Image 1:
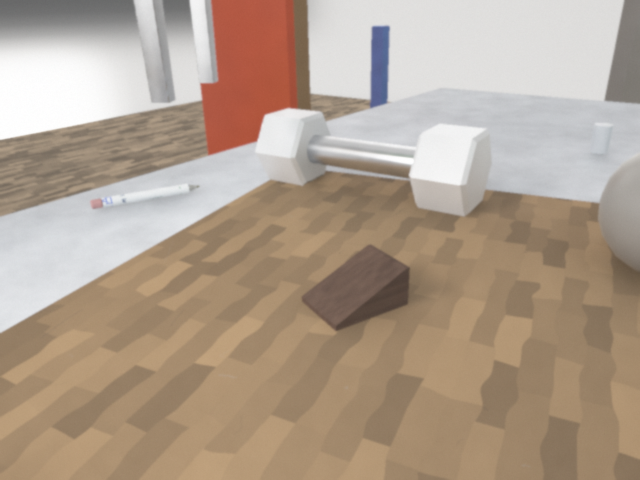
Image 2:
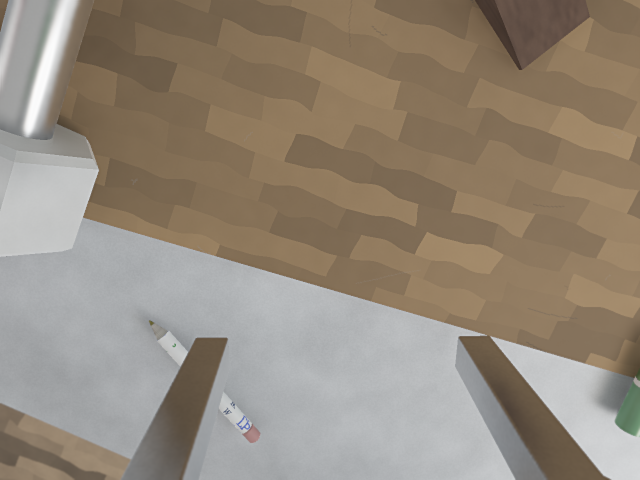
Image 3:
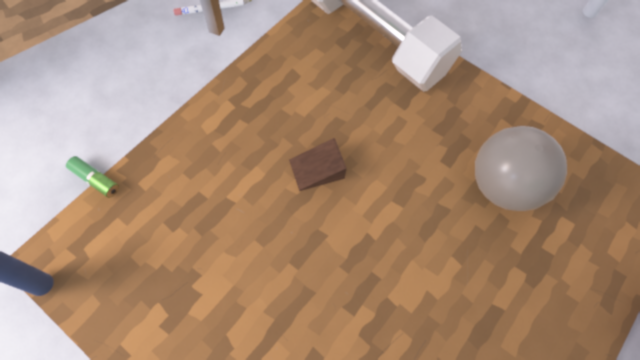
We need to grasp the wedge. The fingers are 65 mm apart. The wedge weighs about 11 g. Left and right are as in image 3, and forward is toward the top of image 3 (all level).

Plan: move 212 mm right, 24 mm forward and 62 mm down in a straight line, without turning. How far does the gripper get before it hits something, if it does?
About 180 mm
